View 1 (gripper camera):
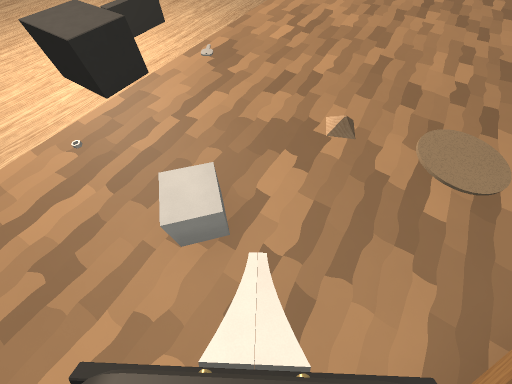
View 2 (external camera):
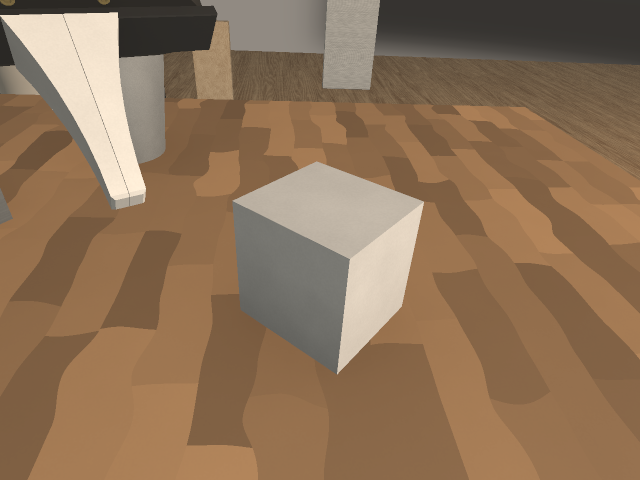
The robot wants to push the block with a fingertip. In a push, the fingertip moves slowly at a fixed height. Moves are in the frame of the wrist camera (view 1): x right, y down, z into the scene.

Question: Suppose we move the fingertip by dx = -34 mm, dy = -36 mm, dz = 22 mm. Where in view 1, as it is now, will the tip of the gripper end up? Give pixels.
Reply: [217, 207]

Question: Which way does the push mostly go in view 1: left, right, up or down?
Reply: up

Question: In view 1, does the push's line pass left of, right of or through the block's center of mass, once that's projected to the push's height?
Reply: Right of it

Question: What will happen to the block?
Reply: It slides, and turns counterclockwise by about 10° (seen from above).

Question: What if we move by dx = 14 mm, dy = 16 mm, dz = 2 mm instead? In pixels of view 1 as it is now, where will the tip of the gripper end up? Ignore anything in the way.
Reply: [276, 277]

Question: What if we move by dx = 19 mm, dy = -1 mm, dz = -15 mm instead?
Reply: [286, 263]

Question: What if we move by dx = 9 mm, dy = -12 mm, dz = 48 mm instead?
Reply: [266, 230]

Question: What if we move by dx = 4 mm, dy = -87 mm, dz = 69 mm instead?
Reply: [260, 156]
